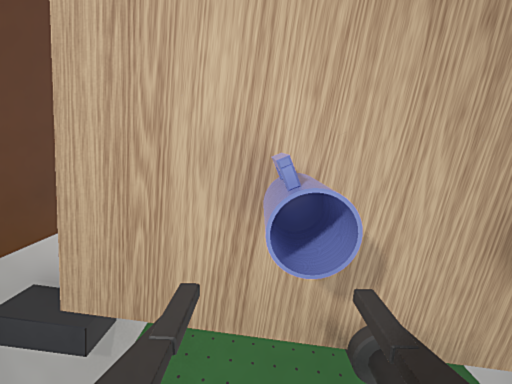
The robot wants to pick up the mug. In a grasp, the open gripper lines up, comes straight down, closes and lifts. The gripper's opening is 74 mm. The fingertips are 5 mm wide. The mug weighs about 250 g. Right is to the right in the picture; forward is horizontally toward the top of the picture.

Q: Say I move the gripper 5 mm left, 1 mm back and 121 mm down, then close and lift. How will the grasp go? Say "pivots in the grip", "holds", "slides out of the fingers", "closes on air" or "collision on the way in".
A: holds

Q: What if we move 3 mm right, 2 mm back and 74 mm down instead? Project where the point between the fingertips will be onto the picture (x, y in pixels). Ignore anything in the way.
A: [272, 236]

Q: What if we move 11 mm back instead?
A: [275, 311]
